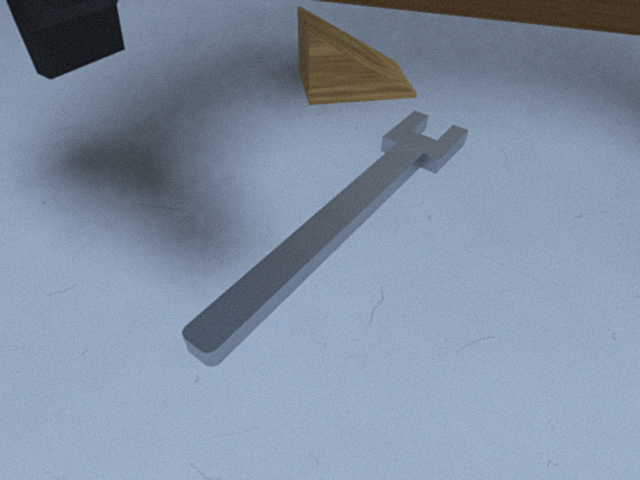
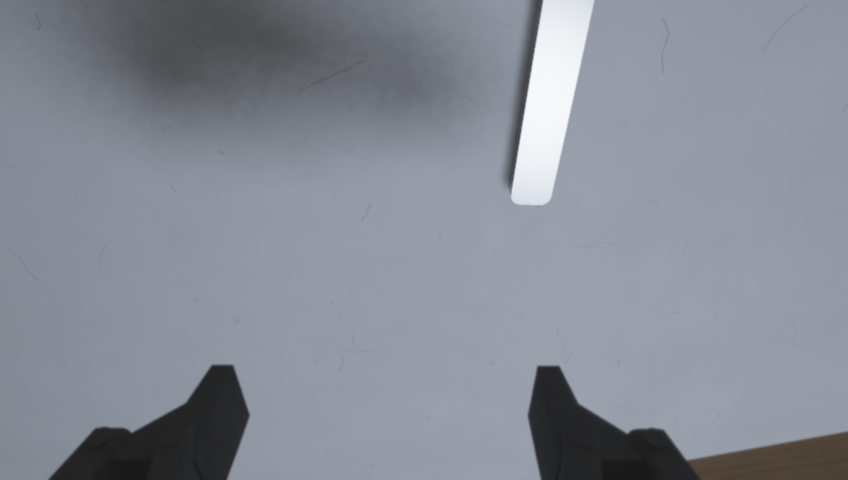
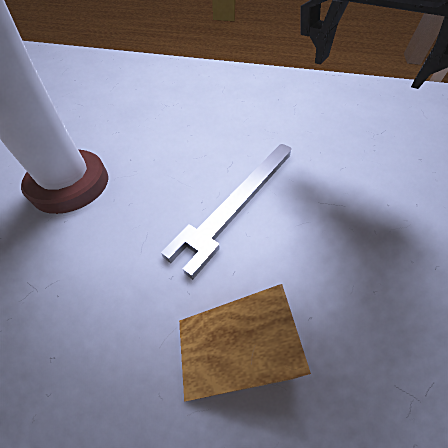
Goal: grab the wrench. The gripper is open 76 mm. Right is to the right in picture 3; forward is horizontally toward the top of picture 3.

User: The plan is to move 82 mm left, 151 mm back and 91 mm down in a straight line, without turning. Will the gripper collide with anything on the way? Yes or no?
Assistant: No
